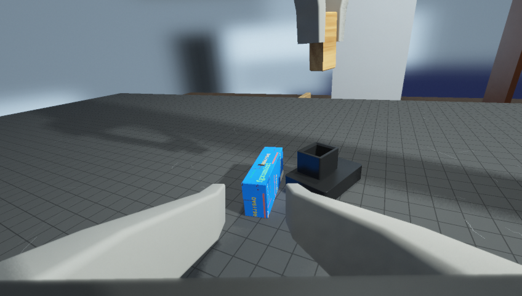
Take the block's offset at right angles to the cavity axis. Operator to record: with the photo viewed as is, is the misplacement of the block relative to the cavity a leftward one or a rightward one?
Rightward
